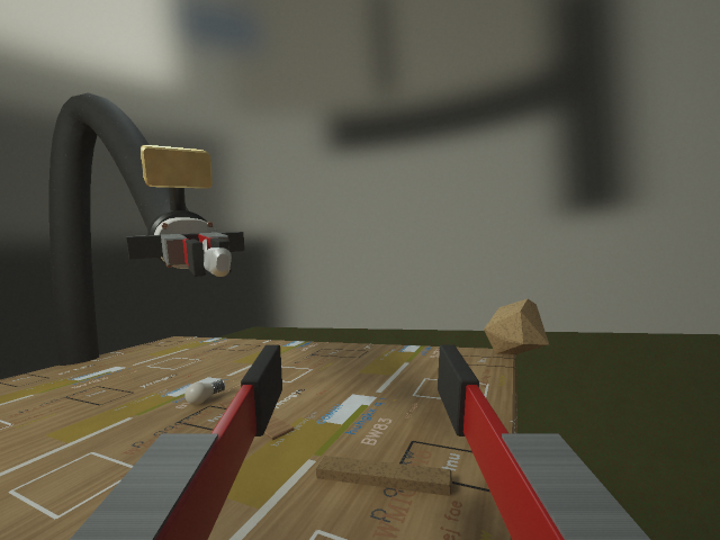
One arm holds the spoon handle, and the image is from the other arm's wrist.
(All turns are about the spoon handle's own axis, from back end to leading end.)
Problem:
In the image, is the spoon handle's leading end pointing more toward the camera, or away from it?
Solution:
toward
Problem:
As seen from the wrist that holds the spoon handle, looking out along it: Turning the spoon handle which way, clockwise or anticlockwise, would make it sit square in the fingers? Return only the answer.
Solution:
clockwise
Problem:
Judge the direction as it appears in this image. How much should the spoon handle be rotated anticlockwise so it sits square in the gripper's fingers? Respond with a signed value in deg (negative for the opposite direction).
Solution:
+13
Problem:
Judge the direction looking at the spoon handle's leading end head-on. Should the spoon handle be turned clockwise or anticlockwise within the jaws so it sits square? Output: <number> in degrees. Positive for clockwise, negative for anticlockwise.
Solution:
-13
